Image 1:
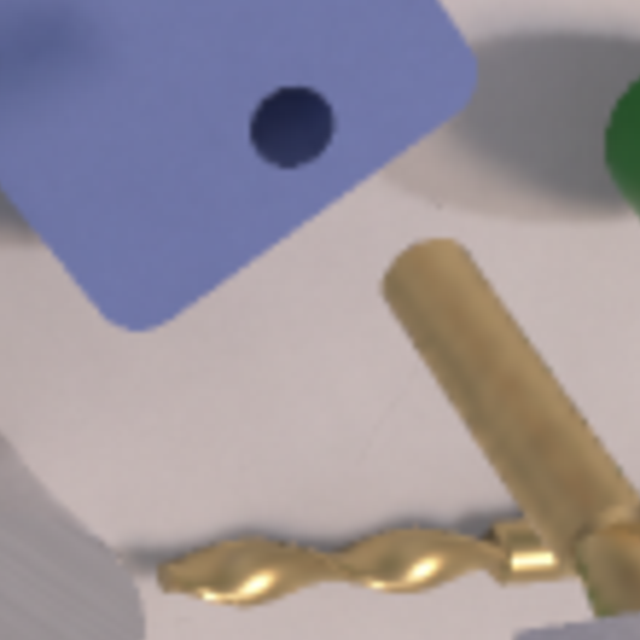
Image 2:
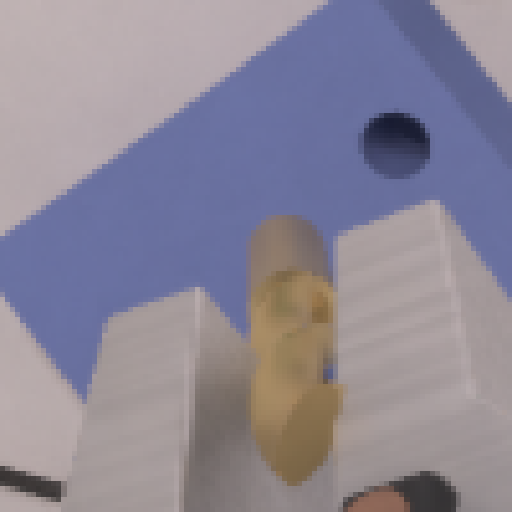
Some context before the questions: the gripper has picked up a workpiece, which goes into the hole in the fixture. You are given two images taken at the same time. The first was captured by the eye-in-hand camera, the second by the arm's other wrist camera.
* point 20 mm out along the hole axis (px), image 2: (359, 188)
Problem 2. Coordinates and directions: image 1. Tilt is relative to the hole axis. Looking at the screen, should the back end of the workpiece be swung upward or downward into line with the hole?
upward
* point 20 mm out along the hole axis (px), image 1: (355, 207)
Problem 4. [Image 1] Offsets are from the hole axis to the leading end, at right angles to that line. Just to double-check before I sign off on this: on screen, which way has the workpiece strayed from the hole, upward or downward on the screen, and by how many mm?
Upward, 3.3 mm
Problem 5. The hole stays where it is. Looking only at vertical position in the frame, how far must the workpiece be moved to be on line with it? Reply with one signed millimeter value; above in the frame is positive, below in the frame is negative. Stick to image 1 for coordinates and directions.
-3.3 mm
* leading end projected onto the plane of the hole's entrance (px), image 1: (282, 97)
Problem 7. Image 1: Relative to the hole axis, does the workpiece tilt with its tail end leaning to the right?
yes
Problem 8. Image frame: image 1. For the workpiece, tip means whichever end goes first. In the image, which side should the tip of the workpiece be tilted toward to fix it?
Right
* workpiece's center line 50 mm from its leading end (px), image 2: (299, 360)
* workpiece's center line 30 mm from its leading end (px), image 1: (595, 525)
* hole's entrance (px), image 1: (292, 127)
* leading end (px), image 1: (421, 269)
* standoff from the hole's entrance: 40.3 mm
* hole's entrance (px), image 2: (395, 145)
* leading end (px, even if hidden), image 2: (286, 250)
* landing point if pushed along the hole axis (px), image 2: (370, 154)
